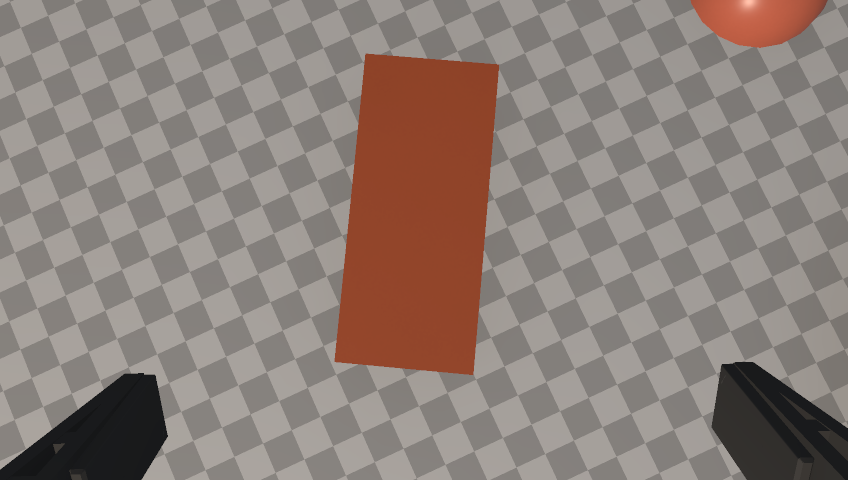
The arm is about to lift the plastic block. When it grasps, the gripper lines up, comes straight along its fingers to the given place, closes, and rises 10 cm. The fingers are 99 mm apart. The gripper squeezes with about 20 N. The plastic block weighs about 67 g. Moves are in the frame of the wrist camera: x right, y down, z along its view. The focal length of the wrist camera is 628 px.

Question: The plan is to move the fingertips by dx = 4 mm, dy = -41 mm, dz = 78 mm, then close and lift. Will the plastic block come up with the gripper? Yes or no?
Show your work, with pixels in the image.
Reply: Open fingertips: (282, 202) and (609, 195)
Their height above the table: 11 mm
Way in: clear.
The fingers overlap it by 15 mm from their tips.
Width at the pads: 39 mm
Once gripped, the pads press on it head-on.
Weight: about 67 g
Center of mass: (419, 215)
The pads can hold that.
Answer: Yes

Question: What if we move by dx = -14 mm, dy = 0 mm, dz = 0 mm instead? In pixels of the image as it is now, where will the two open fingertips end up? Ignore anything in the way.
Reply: (86, 405) and (638, 395)
